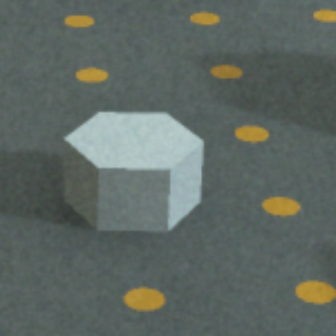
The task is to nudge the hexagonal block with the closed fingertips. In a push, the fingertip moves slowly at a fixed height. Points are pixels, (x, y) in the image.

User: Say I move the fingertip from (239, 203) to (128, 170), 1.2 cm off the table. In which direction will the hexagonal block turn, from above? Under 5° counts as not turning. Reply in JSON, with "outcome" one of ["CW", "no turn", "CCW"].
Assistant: {"outcome": "no turn"}
